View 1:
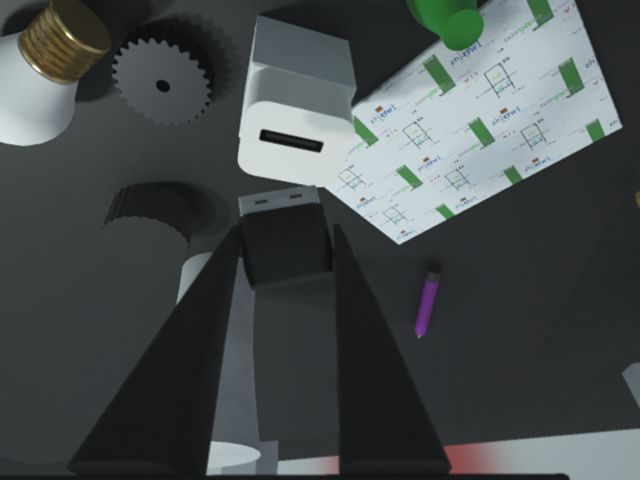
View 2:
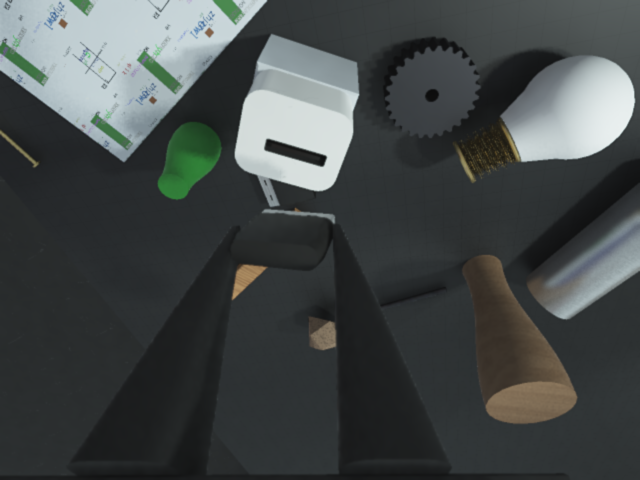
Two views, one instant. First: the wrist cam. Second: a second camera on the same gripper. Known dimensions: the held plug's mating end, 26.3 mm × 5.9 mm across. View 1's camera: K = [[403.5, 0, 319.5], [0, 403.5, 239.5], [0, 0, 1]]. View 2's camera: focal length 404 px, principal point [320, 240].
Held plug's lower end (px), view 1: [277, 194]
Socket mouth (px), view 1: [291, 141]
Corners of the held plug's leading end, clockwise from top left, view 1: [237, 196], [315, 183], [315, 192], [240, 204]
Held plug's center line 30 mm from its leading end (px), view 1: [292, 277]
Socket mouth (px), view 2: [295, 153]
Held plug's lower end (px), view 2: [298, 219]
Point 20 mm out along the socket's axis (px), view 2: [290, 178]
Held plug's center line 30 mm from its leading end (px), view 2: [274, 253]
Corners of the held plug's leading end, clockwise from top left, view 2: [263, 208], [334, 214], [334, 229], [264, 223]
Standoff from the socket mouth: 36.9 mm
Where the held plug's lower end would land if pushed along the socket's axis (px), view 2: [306, 166]
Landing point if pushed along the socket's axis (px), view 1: [279, 128]

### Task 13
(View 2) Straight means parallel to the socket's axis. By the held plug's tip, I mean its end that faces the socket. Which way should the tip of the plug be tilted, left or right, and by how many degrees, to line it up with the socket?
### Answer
Left, 11 degrees

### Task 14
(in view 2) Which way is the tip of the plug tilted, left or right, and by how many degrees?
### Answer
Right, 11 degrees

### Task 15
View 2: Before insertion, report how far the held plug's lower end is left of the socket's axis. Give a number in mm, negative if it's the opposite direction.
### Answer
-5.4

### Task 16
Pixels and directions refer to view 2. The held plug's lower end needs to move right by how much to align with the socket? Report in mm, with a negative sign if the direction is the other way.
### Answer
-5.4

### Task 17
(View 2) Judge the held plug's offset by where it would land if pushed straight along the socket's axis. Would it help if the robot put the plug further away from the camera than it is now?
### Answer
No

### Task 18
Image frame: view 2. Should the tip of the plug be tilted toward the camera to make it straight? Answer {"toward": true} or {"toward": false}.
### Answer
{"toward": true}

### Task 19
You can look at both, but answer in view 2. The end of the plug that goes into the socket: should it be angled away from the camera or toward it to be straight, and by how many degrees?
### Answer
Toward the camera, 16°

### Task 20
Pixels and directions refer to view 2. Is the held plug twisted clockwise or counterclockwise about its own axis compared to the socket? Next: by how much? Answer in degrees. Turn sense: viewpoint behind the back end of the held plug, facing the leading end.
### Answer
Counterclockwise, 18 deg

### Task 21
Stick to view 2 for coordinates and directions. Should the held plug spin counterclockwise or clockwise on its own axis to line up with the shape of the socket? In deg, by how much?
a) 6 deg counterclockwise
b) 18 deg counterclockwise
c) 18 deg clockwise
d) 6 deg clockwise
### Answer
c

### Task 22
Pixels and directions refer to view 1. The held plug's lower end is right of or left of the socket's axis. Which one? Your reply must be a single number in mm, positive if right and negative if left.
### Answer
-4.9

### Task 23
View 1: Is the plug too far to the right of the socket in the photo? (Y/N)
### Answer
N
